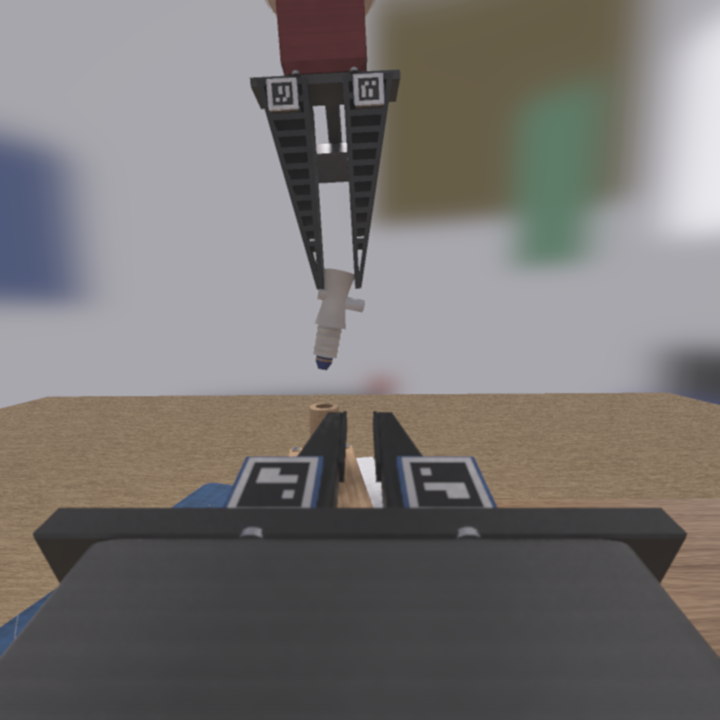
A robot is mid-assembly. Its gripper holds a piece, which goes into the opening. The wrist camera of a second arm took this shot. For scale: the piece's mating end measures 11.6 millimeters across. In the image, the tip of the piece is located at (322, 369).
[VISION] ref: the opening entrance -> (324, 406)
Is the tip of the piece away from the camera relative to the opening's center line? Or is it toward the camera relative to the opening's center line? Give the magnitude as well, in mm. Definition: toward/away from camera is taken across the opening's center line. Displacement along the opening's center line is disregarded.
Hard to tell from this view: somewhere between 9.0 mm toward and 2.0 mm away. A closer look or another angle would help.
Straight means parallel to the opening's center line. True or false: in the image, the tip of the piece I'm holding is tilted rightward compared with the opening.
False
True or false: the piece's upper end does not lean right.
false
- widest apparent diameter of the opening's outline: 18 px
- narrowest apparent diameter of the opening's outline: 5 px
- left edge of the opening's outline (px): (315, 406)
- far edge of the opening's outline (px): (324, 403)
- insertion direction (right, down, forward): [0.01, 0.99, 0.13]
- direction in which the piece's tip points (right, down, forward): [-0.18, 0.98, 0.10]
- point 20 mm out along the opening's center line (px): (323, 378)
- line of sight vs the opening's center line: 75 degrees
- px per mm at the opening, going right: 1.4
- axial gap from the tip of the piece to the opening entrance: 27.0 mm
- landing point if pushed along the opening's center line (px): (323, 407)
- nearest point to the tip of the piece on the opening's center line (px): (323, 368)
